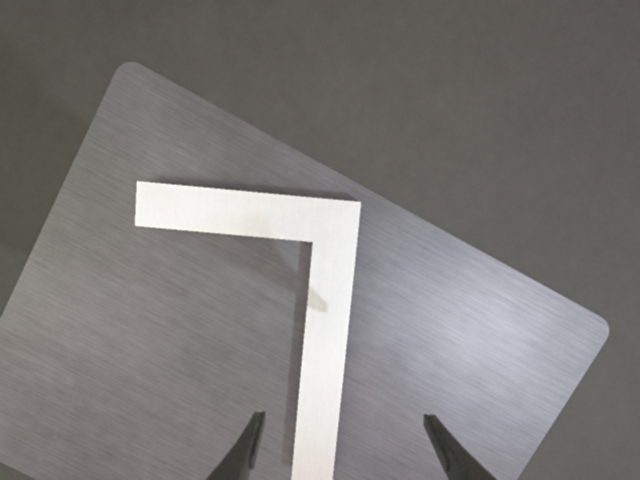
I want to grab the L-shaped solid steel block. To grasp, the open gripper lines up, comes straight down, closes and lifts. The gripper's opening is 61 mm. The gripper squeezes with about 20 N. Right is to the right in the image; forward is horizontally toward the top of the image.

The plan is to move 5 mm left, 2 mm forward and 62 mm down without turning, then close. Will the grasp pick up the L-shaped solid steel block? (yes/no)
no
